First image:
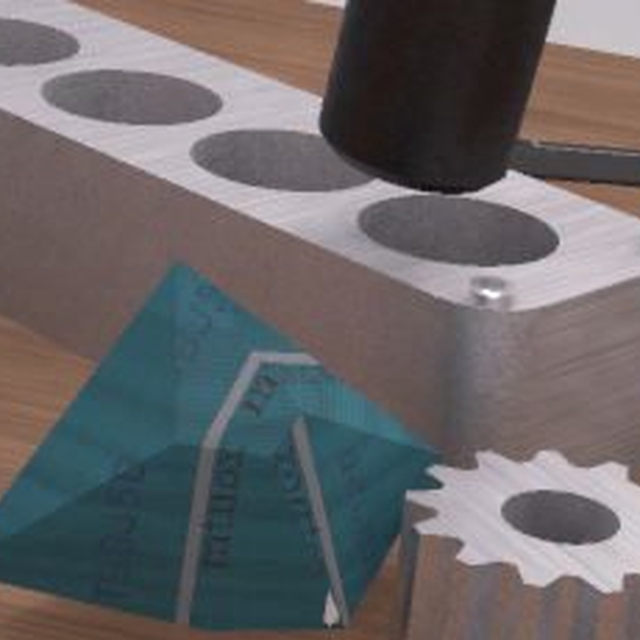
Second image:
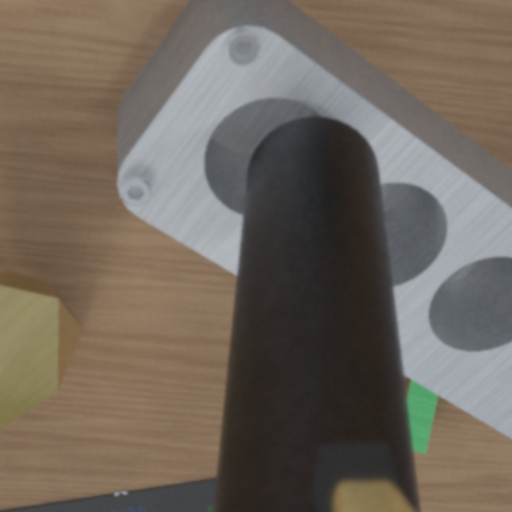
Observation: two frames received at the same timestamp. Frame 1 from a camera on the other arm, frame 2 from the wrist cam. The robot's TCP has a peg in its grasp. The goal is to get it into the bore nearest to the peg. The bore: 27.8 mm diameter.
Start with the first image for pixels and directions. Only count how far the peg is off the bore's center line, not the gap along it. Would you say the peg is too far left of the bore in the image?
Yes
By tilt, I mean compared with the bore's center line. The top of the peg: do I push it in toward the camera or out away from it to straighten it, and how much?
Out away from the camera, 2 degrees
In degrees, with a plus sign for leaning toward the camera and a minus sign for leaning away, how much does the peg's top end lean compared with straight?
+2°
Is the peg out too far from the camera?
No
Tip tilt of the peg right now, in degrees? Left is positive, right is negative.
+8°
